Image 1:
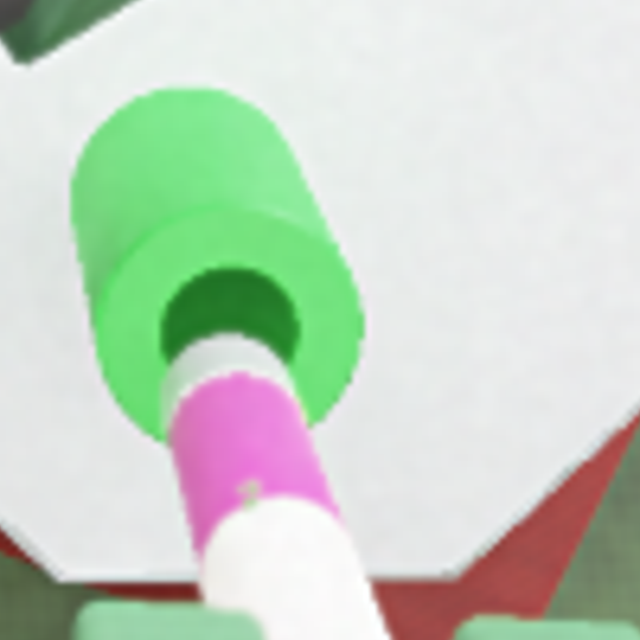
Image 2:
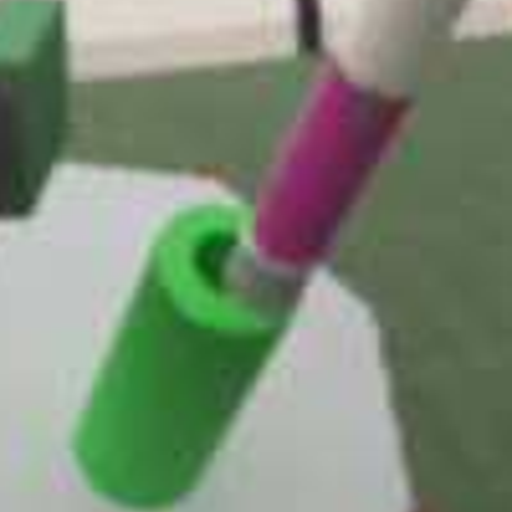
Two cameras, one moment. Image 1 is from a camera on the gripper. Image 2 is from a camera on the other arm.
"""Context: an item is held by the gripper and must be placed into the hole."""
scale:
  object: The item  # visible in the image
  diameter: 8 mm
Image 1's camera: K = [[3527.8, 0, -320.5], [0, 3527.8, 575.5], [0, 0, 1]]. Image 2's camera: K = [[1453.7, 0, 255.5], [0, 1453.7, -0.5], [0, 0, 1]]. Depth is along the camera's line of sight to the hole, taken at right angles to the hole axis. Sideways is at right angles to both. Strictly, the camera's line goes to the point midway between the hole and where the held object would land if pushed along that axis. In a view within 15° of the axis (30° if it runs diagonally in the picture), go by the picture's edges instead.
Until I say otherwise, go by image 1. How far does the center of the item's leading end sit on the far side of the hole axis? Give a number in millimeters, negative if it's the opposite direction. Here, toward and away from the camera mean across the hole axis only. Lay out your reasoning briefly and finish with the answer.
Image 1: leading end at x=224, y=395, hole at x=229, y=333
Image 2: leading end at x=259, y=288, hole at x=232, y=263
Let g be the gap along the axis, d the offset away from image 1's camera, and s the offset to the right in image 1
s ≈ -1.4 mm
In image 1 it looks 3.5 mm out along the axis: 0.27 g + 0.96 d + 0.01 s = 3.5
In image 2 it looks -0.9 mm out along the axis: 0.65 g + 0.01 d + 0.76 s = -0.9
Solving: g = 0.2 mm, d = 3.6 mm
=> 3.6

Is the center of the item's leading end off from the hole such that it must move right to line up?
Yes
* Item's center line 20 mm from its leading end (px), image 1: x=254, y=494
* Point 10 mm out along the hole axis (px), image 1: x=244, y=378
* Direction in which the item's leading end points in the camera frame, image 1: [0.06, -0.33, 0.94]
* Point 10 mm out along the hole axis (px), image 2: x=262, y=203
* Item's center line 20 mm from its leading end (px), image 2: x=327, y=162
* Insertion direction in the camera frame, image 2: [-0.31, 0.71, 0.64]
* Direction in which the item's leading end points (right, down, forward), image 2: [-0.31, 0.71, 0.64]
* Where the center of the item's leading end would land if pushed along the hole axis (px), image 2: x=259, y=289
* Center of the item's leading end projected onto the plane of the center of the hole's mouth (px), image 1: x=224, y=394

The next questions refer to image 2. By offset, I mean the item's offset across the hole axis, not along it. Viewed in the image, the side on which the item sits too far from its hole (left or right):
Right

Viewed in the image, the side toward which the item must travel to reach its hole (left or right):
Left
